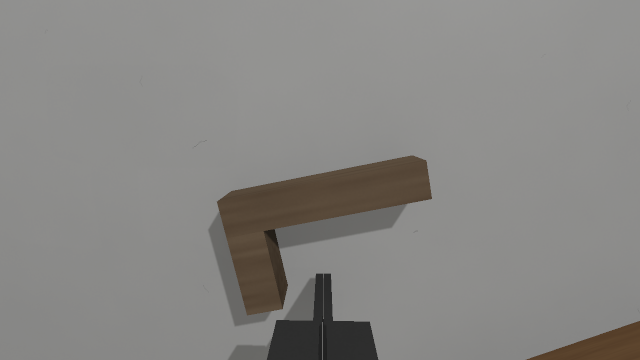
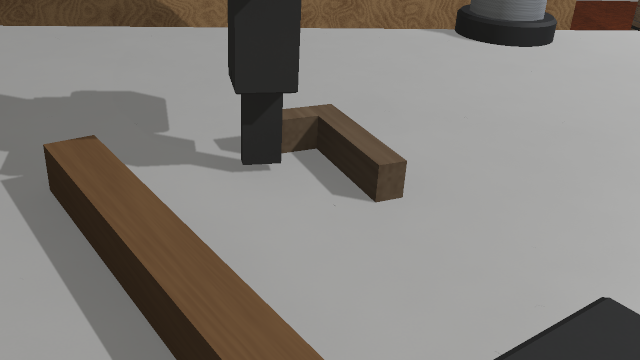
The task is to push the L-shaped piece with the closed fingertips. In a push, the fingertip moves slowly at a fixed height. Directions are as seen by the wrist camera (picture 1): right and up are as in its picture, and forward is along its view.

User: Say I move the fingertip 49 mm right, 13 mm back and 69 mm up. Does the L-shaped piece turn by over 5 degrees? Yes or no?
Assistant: Yes

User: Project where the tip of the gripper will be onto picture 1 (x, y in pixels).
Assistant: [448, 130]

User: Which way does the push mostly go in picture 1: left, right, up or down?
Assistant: up

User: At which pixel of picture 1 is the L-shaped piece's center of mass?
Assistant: [304, 215]
